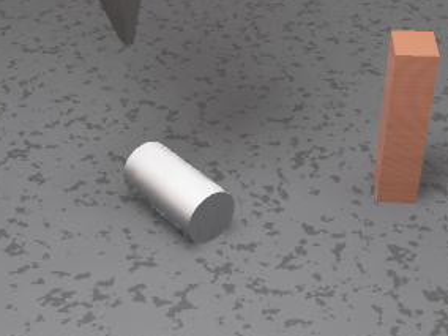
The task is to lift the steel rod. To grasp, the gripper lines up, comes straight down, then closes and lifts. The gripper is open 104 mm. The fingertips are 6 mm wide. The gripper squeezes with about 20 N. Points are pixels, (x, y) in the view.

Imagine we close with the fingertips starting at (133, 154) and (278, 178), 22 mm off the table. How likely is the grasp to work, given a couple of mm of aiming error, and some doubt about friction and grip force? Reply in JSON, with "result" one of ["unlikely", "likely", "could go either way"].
{"result": "unlikely"}
